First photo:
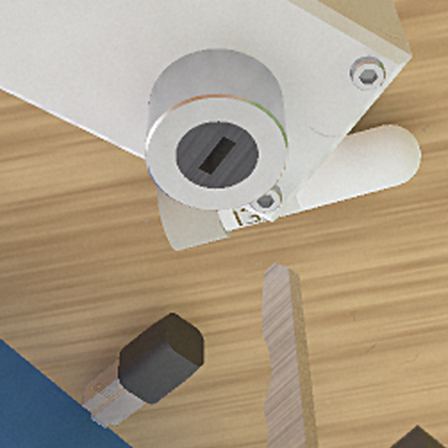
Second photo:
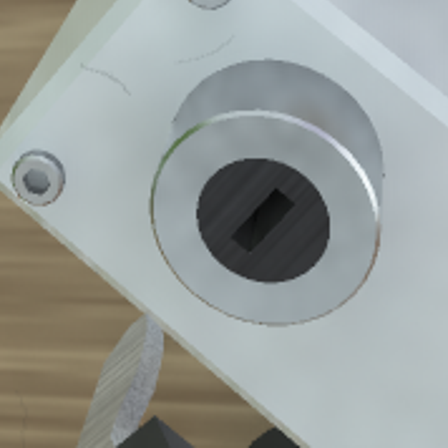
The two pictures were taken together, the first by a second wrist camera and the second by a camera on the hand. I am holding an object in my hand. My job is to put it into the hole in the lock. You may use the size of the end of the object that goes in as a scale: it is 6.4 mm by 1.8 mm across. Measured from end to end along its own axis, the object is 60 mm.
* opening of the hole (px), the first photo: [217, 155]
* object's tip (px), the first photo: [275, 270]
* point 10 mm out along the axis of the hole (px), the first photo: [217, 198]
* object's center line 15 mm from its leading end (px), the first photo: [283, 360]
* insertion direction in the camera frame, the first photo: [-0.07, -0.45, 0.89]
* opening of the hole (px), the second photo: [262, 220]
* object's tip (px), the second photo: [146, 327]
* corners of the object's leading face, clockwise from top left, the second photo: [129, 326], [146, 312], [162, 329], [146, 342]
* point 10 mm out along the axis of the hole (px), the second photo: [252, 272]
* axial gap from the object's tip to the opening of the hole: 23.7 mm
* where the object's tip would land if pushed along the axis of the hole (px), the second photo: [185, 197]
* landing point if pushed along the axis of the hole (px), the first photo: [266, 159]
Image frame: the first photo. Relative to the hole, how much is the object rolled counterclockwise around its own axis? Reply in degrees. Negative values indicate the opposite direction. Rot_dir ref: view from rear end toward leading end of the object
-6
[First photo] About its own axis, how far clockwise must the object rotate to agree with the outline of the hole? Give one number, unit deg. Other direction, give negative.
-6
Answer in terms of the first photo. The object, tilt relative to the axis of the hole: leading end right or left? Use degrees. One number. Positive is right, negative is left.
0
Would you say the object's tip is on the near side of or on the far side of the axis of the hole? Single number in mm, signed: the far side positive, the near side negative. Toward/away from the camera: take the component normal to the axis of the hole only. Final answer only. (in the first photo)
1.2
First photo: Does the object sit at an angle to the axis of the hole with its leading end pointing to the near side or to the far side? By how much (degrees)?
1° to the far side
